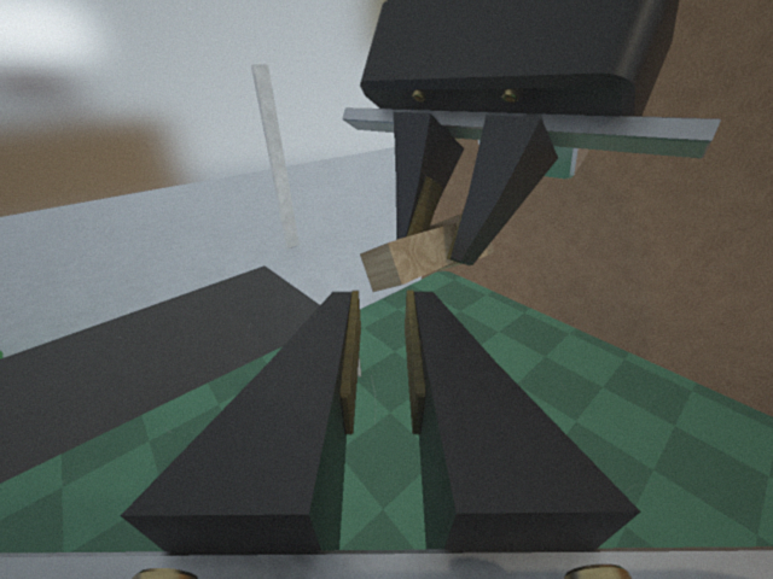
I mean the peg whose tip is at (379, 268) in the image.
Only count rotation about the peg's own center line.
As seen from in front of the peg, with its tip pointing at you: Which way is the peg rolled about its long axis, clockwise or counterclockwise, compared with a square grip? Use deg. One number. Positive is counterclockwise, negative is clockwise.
30
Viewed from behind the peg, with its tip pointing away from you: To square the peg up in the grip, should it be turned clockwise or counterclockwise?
counterclockwise
